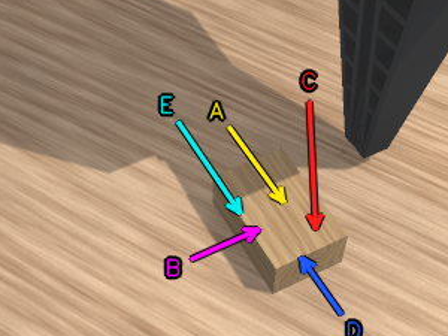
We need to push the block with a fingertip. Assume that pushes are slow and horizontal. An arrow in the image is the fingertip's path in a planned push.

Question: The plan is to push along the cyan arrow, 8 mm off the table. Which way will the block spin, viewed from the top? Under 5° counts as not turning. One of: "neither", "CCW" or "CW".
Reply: CCW
